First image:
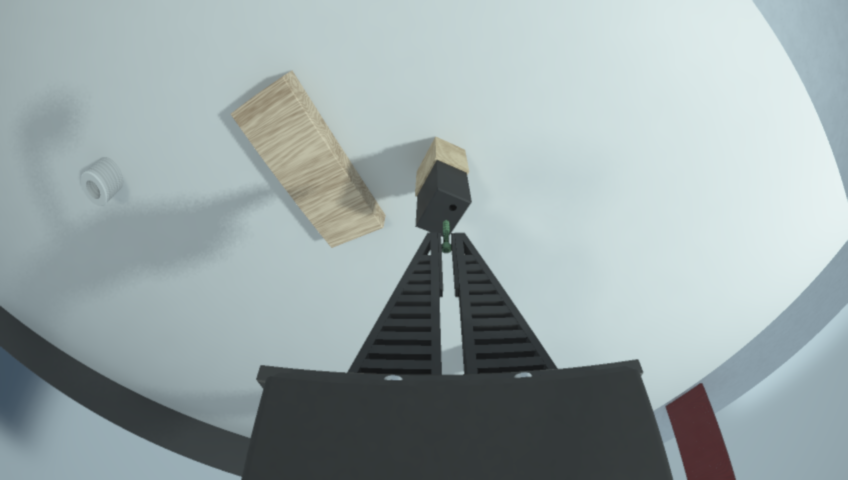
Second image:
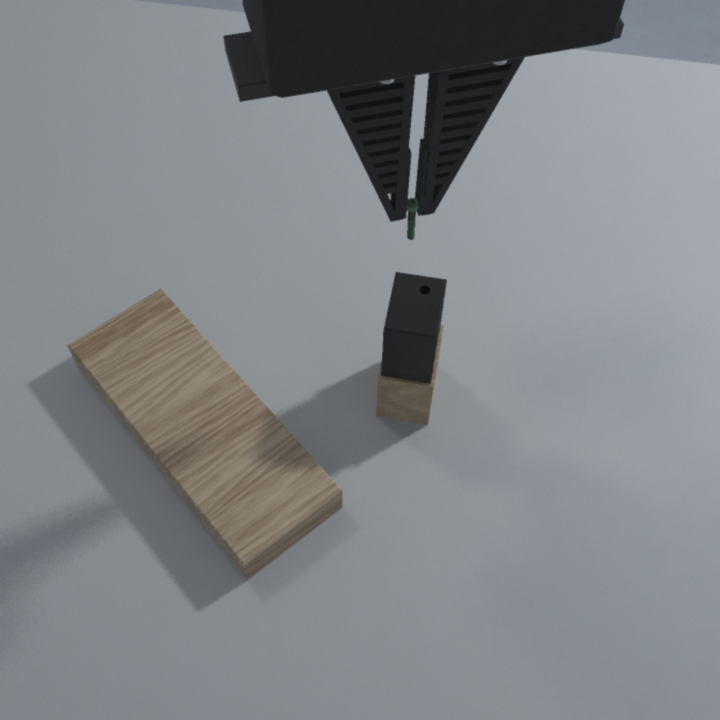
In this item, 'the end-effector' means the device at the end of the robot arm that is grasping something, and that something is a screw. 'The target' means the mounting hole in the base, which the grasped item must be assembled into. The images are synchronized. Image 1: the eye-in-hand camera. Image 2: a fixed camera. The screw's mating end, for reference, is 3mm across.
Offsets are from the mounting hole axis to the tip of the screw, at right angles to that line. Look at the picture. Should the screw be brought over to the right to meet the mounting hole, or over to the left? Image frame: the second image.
right

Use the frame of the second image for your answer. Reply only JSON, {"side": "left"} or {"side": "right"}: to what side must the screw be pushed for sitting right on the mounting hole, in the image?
{"side": "right"}

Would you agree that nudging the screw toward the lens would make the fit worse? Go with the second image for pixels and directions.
No

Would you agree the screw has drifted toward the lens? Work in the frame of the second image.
No

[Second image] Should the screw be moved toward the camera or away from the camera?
toward the camera
